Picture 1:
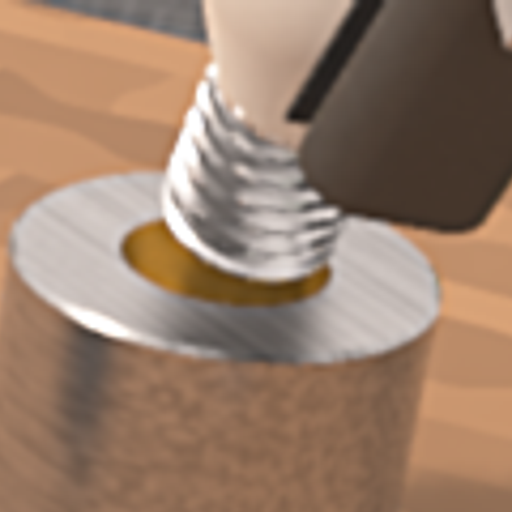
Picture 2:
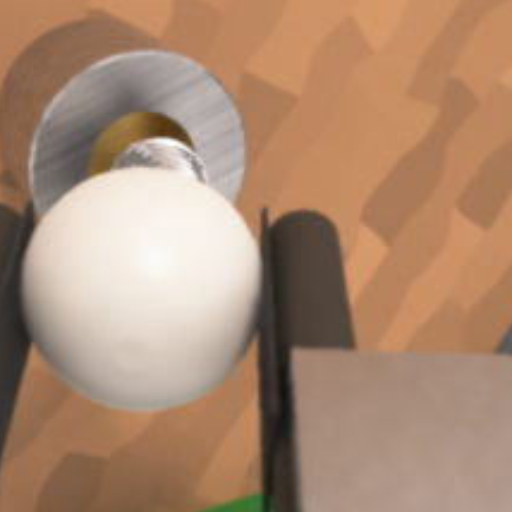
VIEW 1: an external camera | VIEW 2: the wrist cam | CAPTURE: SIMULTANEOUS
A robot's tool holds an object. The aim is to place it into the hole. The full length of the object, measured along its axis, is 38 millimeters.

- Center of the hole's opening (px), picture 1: [225, 260]
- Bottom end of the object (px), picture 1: [248, 216]
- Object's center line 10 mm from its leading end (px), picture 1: [298, 103]
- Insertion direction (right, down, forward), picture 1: [-0.08, 0.82, 0.57]
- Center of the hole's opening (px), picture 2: [143, 166]
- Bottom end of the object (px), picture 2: [159, 183]
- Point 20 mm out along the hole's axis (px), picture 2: [202, 223]
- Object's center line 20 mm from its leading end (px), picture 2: [147, 260]
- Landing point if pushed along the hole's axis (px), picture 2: [153, 176]
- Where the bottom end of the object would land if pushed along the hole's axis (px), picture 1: [242, 251]
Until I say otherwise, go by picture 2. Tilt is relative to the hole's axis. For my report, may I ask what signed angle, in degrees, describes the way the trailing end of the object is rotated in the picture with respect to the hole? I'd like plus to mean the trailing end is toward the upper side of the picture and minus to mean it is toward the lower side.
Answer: -4°
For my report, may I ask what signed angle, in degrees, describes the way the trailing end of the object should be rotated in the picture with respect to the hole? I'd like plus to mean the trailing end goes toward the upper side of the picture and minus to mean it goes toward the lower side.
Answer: +4°
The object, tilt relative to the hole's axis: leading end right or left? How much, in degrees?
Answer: 22 degrees right
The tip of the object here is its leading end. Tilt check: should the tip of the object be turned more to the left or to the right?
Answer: left
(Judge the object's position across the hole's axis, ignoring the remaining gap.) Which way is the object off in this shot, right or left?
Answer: It's off to the right.
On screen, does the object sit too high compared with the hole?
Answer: No
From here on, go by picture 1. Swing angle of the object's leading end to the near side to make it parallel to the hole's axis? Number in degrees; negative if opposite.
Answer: 20
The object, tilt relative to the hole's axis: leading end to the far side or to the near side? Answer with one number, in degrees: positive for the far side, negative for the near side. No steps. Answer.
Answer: 20
